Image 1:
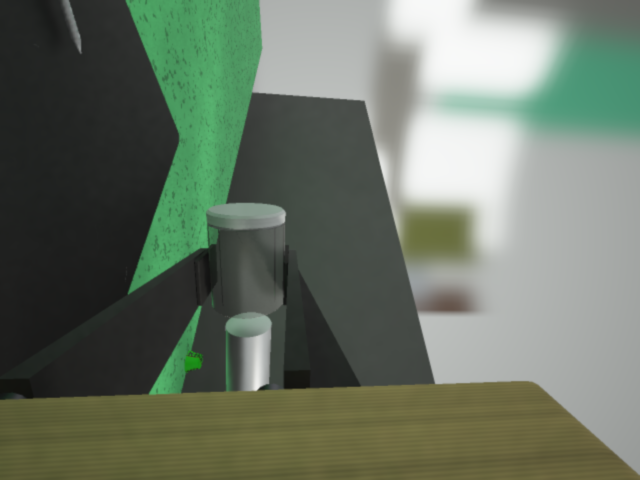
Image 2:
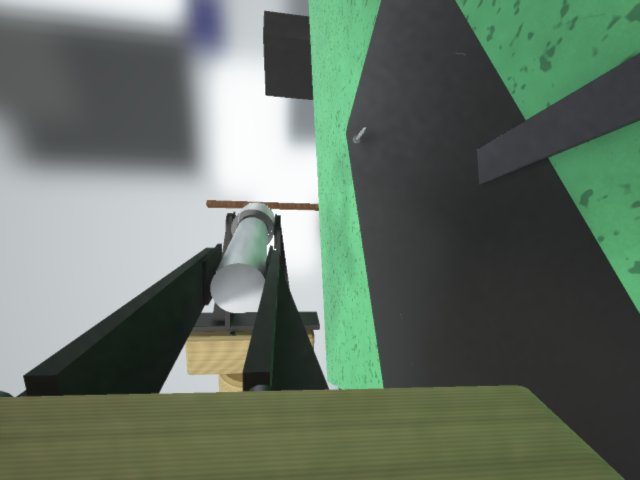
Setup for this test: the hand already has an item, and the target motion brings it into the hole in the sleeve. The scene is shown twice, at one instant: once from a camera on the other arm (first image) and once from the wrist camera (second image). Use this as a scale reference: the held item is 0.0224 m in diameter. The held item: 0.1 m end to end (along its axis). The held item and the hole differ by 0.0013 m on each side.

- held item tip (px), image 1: x=248, y=324
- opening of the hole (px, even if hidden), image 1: x=249, y=300
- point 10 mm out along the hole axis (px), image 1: x=249, y=318
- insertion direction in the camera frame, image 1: [0.04, -0.96, -0.28]
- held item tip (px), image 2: x=252, y=232
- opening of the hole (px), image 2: x=252, y=230
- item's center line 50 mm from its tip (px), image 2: x=247, y=252
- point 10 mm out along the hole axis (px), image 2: x=251, y=233
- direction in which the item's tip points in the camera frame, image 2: [-0.17, -0.26, 0.95]
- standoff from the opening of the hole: 14 mm
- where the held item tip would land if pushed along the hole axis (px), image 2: x=253, y=227
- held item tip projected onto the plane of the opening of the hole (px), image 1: x=248, y=298

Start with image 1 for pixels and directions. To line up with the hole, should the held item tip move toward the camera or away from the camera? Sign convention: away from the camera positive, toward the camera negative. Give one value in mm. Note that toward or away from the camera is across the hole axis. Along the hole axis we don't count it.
-2

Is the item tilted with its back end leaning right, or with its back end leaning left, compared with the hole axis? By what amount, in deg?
left, 2°

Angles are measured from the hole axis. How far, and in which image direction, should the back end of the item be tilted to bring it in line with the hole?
2° to the right
